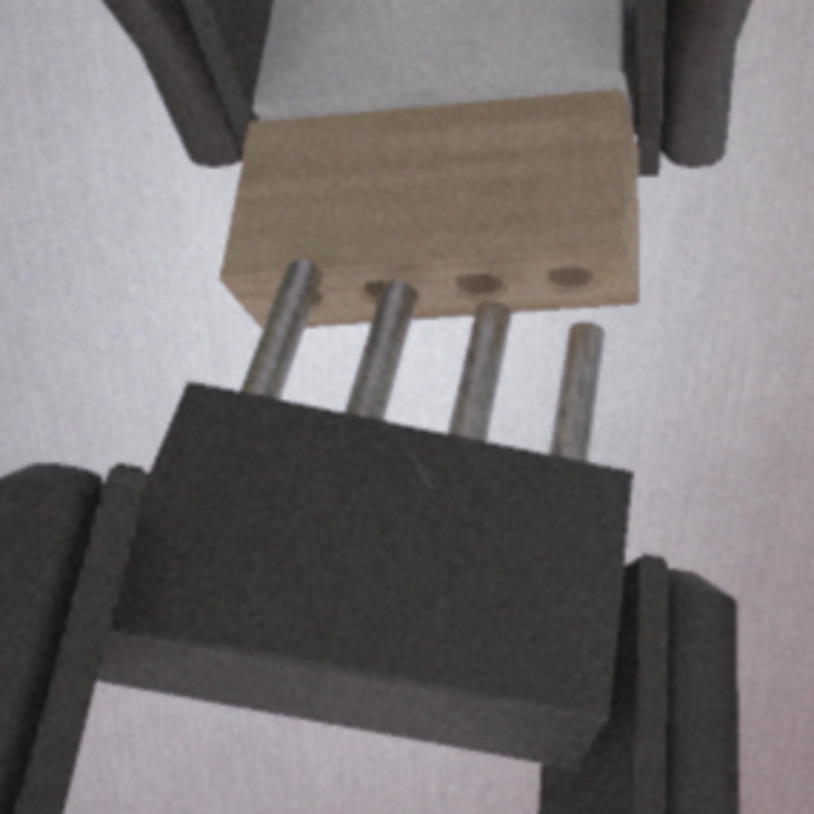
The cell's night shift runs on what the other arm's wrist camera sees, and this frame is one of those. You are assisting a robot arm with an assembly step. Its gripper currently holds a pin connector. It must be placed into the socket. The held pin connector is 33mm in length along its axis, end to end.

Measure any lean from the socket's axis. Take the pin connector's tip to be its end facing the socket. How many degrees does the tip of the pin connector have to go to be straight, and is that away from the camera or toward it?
11°, toward the camera

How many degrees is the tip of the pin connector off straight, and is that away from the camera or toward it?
11°, away from the camera

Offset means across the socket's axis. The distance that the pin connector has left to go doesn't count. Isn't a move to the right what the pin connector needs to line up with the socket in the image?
No

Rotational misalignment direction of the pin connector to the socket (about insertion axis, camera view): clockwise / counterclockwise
clockwise

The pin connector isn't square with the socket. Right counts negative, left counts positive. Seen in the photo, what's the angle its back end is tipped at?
8°

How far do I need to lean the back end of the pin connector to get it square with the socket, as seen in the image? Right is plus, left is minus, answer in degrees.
8°

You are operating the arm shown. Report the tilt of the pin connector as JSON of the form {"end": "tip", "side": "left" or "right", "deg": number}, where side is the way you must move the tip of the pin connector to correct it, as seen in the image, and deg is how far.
{"end": "tip", "side": "left", "deg": 8}

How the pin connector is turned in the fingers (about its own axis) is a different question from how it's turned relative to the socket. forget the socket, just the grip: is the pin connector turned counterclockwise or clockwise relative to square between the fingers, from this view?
counterclockwise

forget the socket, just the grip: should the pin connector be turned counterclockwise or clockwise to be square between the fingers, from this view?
clockwise

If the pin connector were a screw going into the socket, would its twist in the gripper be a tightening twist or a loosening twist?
It would be a loosening twist of 13 degrees.

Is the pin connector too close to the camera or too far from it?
Too close

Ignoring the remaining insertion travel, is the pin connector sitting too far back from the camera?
No.
